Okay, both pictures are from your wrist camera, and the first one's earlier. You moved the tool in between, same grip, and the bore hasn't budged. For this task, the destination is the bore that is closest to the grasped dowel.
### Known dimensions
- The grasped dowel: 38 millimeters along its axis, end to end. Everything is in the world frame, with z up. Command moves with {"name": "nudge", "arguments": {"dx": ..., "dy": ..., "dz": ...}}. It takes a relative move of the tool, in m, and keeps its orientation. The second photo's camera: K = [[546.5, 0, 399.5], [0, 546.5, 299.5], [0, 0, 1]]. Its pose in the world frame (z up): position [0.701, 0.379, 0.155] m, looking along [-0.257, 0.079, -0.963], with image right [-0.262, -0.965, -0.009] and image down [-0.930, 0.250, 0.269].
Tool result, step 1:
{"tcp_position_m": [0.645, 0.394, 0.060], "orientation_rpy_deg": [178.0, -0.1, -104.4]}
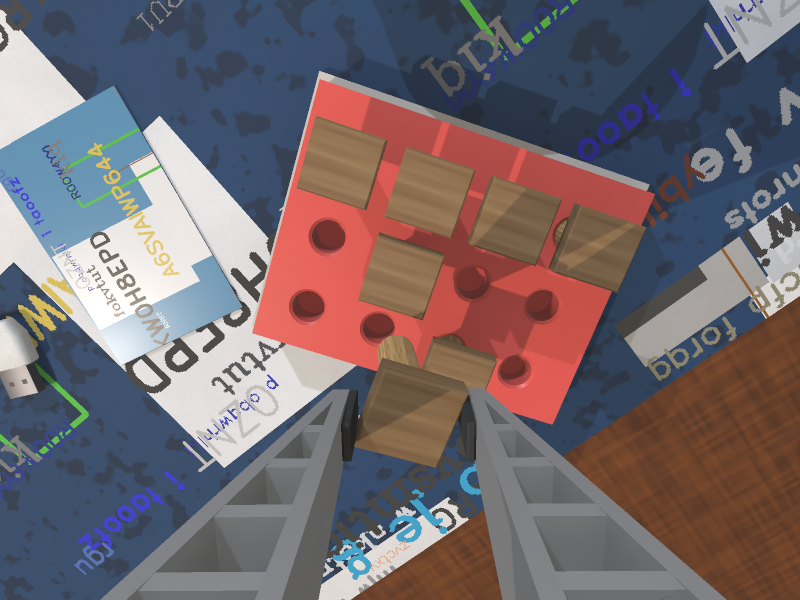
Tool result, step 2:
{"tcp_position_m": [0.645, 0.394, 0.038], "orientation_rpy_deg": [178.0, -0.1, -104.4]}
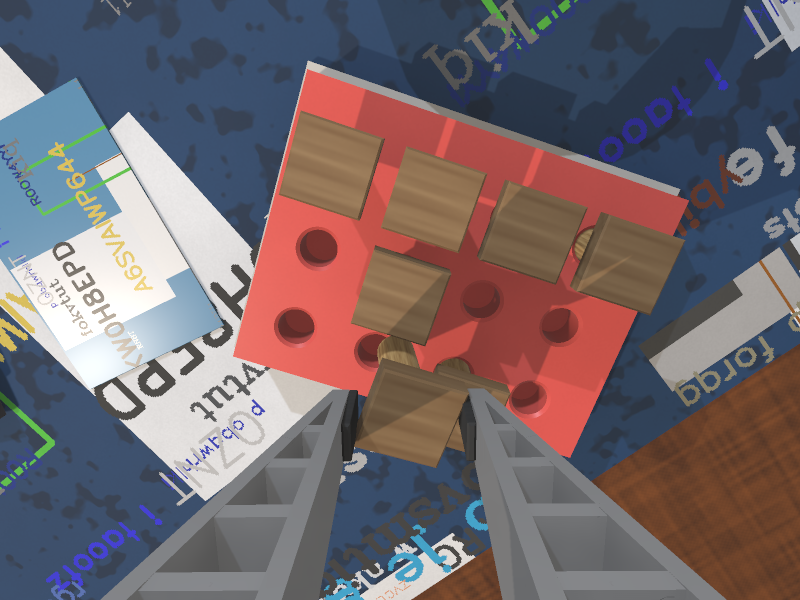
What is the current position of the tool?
[0.645, 0.394, 0.038]
